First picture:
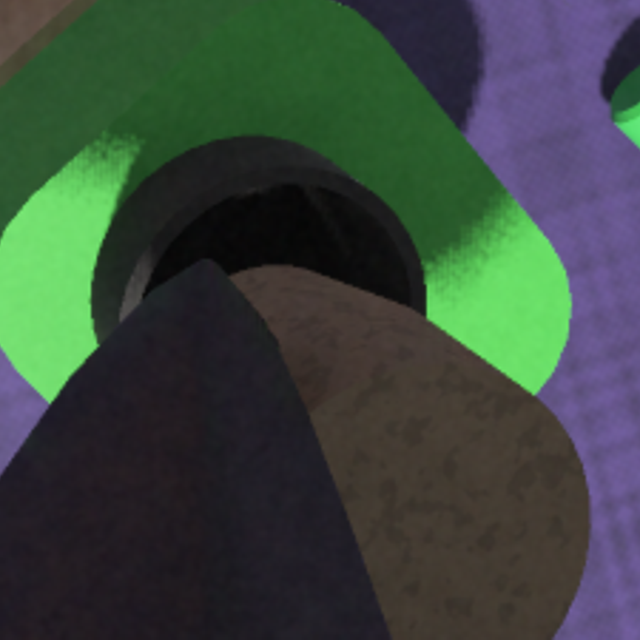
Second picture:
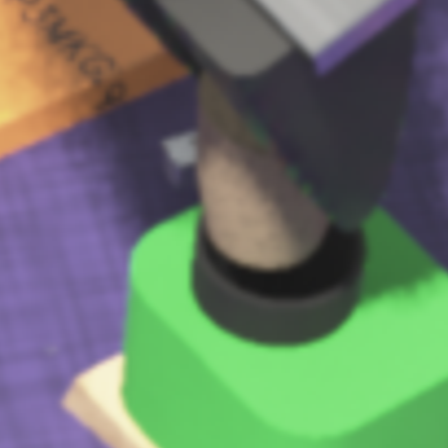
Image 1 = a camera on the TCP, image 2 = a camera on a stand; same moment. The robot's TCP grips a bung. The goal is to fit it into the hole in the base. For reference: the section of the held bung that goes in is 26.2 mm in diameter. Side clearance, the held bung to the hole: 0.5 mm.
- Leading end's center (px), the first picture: (265, 374)
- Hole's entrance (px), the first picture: (276, 325)
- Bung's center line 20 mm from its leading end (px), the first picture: (352, 481)
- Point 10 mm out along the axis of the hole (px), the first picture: (315, 368)
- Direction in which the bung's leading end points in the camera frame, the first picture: [-0.28, -0.14, 0.95]
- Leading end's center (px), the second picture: (264, 223)
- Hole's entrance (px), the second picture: (280, 242)
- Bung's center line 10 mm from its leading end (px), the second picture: (270, 183)
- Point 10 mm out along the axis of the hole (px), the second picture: (286, 202)
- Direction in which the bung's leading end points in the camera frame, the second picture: [-0.10, 0.65, 0.75]
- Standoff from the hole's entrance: 6 mm
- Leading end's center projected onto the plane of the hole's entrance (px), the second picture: (261, 248)
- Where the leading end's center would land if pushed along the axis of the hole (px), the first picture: (243, 347)
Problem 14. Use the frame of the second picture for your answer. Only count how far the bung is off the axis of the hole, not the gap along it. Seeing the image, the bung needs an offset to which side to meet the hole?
The right
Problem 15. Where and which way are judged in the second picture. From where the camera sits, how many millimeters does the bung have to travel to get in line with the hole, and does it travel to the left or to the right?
3 mm, to the right
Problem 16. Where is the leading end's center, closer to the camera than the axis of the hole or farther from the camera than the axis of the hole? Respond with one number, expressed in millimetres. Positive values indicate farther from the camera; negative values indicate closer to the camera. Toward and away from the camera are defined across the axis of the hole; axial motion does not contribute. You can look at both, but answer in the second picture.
-2
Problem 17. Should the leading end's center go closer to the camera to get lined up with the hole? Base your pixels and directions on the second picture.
No
